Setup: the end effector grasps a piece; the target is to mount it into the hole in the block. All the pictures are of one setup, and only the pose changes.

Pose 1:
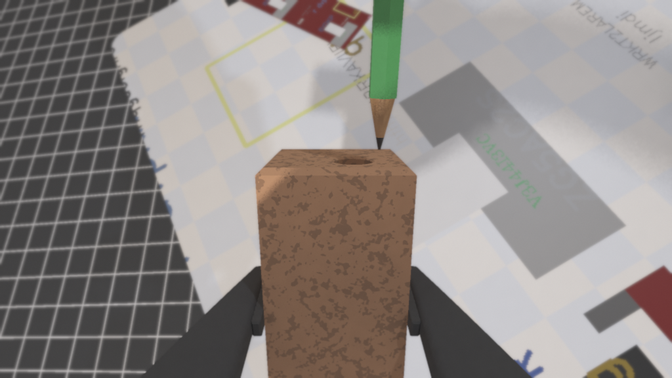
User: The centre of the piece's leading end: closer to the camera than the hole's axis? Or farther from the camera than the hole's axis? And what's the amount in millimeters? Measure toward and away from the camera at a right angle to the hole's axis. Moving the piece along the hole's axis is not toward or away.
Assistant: closer, 2.7 mm
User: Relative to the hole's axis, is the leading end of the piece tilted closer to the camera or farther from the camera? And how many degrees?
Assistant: farther, 7°
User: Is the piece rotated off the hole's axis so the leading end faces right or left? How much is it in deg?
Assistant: left, 1°

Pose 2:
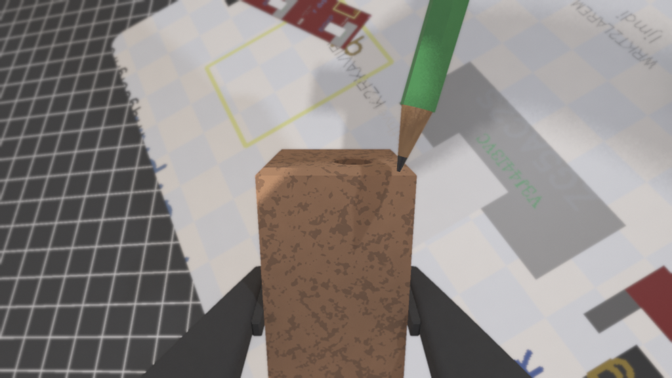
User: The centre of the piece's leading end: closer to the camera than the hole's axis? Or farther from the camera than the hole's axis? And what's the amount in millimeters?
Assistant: closer, 20.3 mm
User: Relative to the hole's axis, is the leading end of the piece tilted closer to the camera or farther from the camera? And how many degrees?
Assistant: closer, 3°
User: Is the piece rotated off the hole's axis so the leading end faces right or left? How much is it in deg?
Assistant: left, 14°

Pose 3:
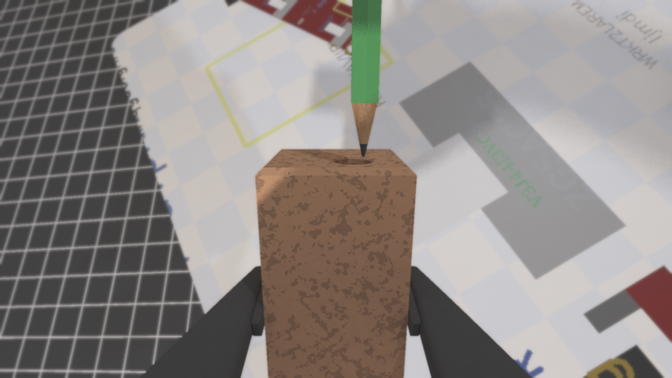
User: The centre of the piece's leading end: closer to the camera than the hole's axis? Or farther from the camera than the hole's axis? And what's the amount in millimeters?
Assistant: closer, 5.7 mm
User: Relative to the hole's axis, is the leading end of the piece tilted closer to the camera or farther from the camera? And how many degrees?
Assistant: 0°
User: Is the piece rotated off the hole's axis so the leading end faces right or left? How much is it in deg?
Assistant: 0°

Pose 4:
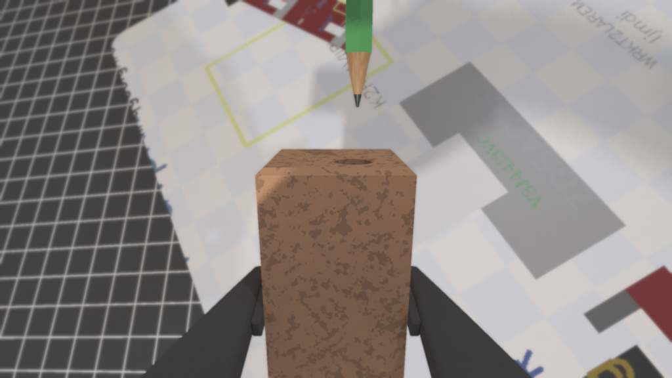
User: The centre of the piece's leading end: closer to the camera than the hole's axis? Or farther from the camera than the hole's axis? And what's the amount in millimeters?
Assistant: farther, 0.1 mm
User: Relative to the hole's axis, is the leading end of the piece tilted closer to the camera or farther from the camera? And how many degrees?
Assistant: 0°
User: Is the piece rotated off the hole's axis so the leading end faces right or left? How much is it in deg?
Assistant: 0°

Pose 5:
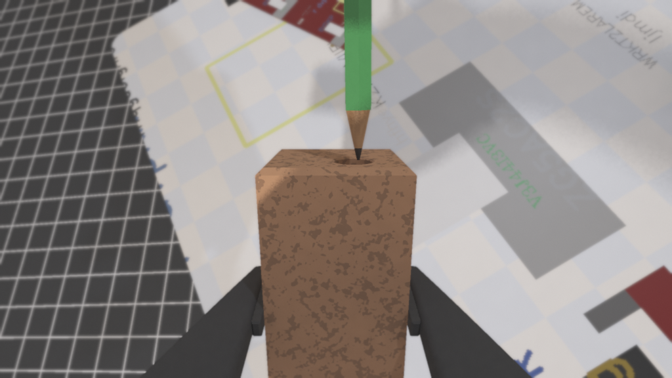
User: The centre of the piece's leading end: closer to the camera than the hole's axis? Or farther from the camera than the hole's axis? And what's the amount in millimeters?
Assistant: closer, 1.3 mm
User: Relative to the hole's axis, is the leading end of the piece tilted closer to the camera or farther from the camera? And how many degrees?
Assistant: farther, 1°
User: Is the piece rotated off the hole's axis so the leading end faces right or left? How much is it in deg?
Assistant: right, 1°

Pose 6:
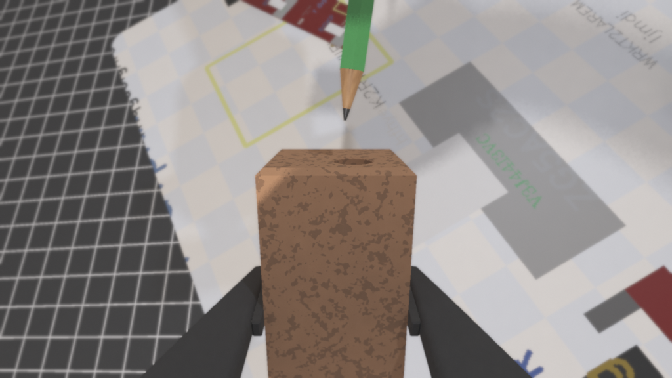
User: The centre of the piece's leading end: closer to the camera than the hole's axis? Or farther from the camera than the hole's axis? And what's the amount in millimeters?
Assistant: farther, 3.0 mm
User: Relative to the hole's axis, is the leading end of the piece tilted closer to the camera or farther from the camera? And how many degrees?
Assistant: closer, 3°
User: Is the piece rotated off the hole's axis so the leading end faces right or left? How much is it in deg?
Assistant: left, 7°

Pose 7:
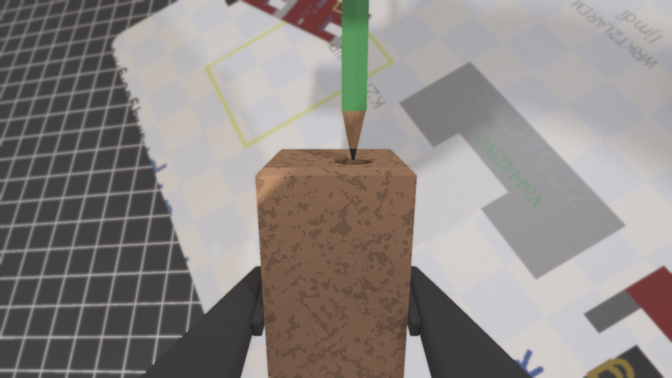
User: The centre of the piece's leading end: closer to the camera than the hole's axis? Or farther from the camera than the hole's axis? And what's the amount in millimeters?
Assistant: 0.0 mm
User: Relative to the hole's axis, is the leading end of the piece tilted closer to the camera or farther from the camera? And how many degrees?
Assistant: 0°
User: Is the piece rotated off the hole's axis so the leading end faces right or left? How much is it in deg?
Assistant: 0°

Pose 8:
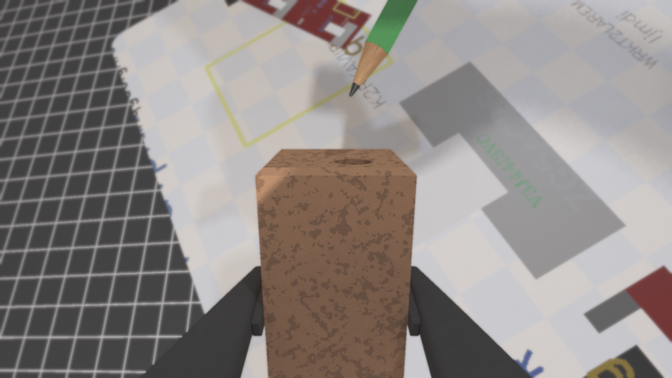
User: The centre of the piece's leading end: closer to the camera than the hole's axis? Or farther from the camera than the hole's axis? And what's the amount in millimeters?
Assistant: closer, 2.1 mm
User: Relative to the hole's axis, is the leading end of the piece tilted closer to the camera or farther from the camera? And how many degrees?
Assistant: closer, 11°
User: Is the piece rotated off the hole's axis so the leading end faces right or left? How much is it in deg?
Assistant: left, 29°
